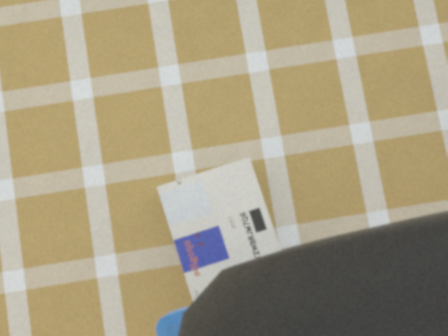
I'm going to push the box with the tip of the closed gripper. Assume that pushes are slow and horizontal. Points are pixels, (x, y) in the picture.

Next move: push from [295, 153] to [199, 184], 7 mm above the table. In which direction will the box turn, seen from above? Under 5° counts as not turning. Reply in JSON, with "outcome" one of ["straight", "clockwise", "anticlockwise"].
{"outcome": "anticlockwise"}
